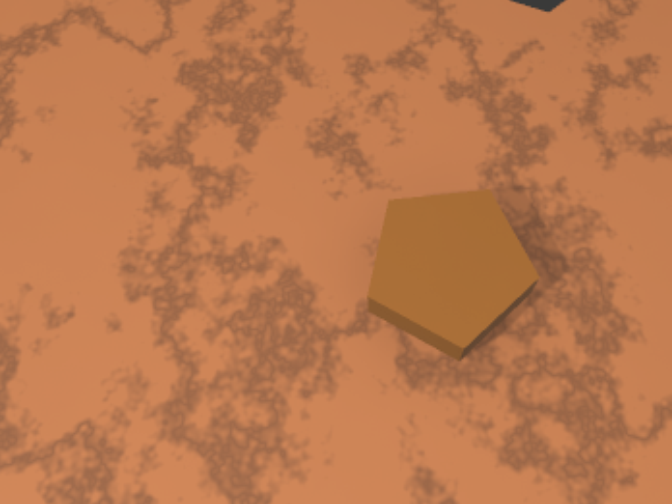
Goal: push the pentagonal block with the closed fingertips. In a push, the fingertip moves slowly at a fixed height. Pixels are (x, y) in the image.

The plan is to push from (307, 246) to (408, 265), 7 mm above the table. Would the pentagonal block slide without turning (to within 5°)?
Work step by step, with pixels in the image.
In the image, it goes mostly right.
The center of mass is at (447, 268).
The push's line passes through the center of mass.
Pushing right, through the center of mass, slides it with almost no turn.
Answer: Yes
